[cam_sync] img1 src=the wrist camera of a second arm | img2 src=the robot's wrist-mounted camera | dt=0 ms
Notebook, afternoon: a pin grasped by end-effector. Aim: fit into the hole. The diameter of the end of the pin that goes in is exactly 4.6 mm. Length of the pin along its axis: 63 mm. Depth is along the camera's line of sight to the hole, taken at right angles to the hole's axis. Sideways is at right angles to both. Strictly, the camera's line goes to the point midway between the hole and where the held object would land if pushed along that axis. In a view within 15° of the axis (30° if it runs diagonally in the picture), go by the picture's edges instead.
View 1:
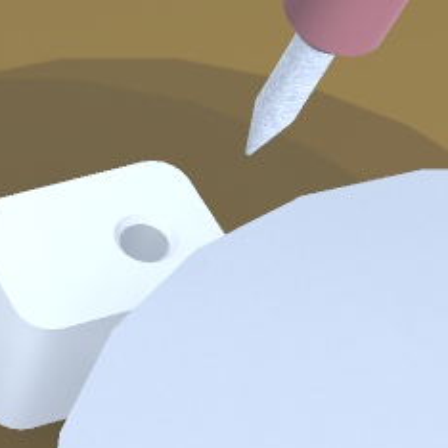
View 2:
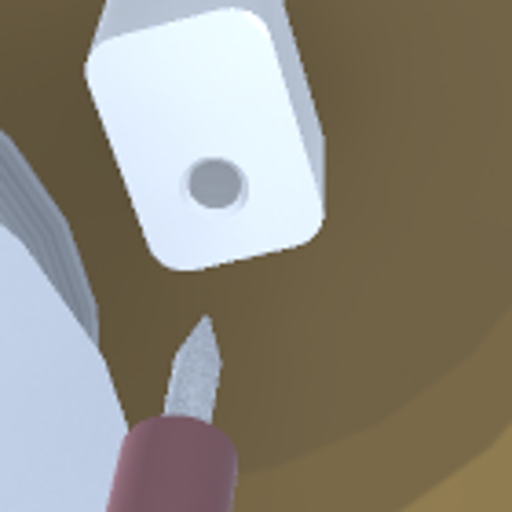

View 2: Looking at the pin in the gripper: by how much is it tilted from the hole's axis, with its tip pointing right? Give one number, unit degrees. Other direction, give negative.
2
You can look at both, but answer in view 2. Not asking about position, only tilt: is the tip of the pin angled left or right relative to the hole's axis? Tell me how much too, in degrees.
right, 2 degrees
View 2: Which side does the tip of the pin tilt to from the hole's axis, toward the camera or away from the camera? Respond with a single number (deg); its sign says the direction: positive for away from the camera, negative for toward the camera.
-8
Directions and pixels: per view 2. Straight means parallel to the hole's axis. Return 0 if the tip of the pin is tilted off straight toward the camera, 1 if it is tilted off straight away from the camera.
0
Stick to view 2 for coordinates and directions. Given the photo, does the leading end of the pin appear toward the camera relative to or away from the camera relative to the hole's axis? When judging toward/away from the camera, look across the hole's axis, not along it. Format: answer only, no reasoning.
away
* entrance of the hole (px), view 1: (146, 237)
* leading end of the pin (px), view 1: (248, 152)
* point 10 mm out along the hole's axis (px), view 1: (168, 174)
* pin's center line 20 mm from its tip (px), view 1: (330, 20)
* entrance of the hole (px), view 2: (214, 188)
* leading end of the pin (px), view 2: (206, 318)
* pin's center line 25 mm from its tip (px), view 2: (173, 490)
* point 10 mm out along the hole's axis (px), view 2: (208, 233)
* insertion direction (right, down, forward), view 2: [0.01, -0.53, 0.85]
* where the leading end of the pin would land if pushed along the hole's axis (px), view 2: (214, 255)
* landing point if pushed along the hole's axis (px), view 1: (215, 237)
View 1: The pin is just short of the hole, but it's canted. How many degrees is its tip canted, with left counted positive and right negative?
+8°
